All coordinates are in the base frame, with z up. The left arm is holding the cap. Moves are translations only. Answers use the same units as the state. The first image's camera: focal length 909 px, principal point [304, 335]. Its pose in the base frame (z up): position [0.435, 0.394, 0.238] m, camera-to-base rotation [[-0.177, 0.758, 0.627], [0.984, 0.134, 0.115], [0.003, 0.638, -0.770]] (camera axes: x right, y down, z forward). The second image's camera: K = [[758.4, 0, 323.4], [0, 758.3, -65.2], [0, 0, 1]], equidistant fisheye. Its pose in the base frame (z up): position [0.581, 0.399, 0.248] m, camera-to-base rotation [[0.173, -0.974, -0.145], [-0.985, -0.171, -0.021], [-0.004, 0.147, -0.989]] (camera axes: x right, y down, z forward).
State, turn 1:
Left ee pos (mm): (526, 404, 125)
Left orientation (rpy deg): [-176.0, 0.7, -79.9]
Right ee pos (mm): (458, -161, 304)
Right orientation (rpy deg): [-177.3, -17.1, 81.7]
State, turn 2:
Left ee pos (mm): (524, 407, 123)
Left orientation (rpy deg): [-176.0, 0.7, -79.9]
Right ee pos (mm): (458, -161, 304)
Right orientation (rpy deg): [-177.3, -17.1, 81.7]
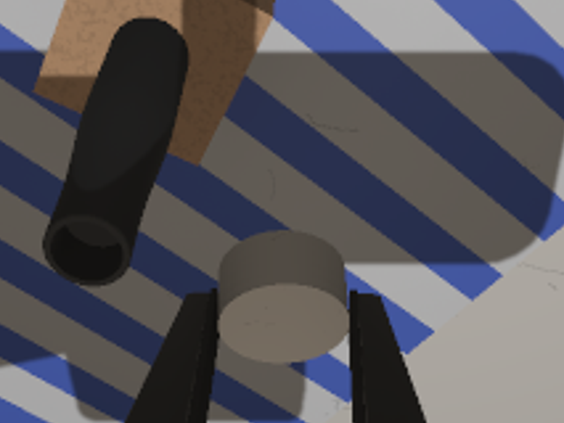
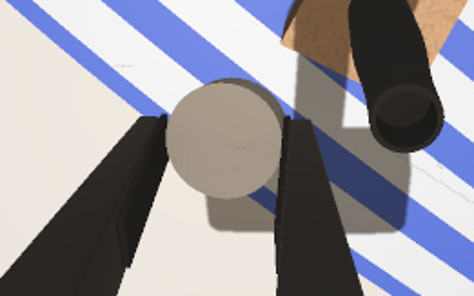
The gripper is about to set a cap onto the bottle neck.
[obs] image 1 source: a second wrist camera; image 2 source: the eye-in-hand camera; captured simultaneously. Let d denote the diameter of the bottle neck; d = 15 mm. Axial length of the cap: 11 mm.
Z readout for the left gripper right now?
123
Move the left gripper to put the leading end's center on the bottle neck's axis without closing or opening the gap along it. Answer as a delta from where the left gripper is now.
(6, -33, 0)
